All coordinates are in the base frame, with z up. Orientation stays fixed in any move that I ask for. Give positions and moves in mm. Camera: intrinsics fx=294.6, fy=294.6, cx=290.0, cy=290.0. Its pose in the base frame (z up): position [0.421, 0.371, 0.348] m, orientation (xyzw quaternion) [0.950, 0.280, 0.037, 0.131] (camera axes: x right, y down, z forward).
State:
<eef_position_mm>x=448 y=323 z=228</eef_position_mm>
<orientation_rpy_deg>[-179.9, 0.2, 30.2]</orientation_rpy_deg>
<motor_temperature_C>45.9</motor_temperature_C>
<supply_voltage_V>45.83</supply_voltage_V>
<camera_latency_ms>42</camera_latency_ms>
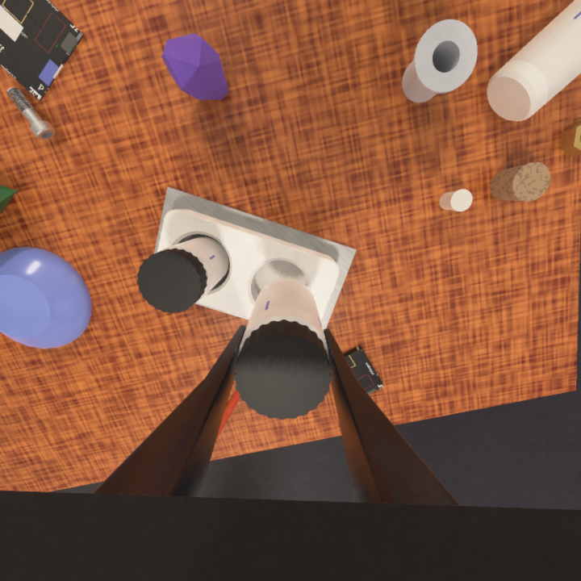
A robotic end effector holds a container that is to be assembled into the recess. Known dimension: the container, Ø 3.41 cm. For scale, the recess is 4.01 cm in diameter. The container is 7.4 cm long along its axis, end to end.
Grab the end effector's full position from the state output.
x=448 y=323 z=228
